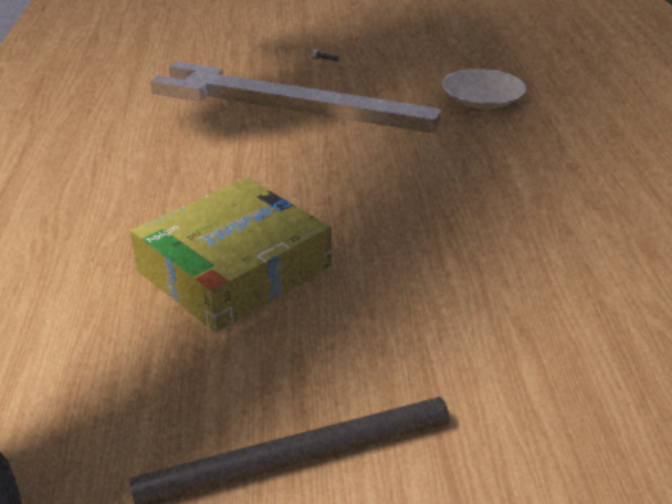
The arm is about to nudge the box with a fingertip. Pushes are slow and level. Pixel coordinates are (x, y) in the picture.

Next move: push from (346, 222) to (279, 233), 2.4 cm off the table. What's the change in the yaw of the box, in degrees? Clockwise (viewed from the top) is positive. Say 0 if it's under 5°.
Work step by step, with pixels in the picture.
In the picture, it goes mostly left.
The center of mass is at (232, 249). Projected to the push's height, it's at (231, 241).
The push's line passes through the center of mass.
Pushing left, through the center of mass, slides it with almost no turn.
Answer: 0
